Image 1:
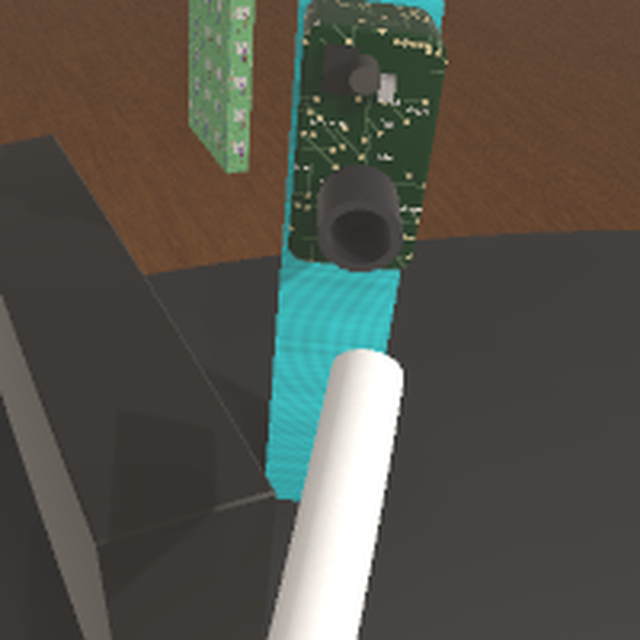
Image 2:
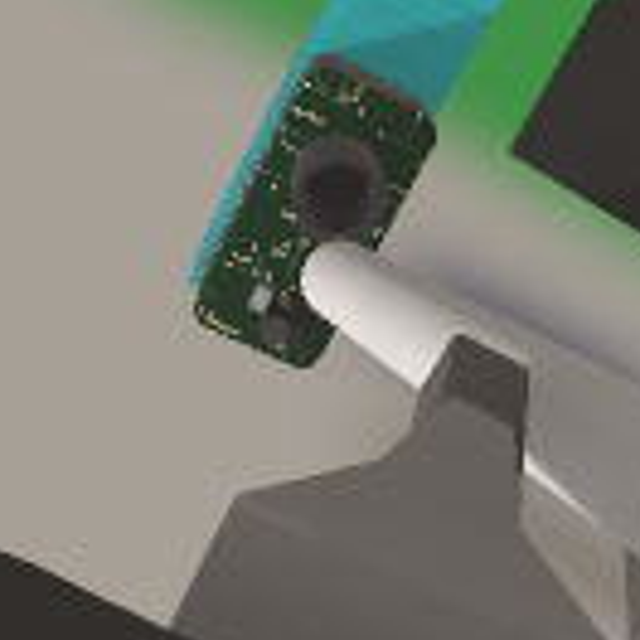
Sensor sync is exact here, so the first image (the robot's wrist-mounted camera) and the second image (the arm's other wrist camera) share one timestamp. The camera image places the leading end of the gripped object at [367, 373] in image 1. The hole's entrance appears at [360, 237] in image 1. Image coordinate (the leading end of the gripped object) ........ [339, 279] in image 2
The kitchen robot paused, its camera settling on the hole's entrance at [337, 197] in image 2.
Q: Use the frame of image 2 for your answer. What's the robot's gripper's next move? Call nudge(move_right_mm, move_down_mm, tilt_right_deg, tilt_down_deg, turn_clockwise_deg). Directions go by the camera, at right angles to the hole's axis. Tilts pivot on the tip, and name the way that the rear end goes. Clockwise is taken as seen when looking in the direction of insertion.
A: nudge(0.6, -1.1, -14, 7, 0)
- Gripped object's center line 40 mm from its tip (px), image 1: [317, 616]
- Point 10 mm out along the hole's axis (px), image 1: [361, 264]
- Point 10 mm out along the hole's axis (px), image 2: [338, 212]
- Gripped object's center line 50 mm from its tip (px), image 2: [459, 354]
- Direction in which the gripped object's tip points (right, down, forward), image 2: [-0.42, -0.28, 0.86]
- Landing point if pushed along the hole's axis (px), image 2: [334, 204]
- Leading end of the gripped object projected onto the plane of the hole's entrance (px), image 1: [361, 232]
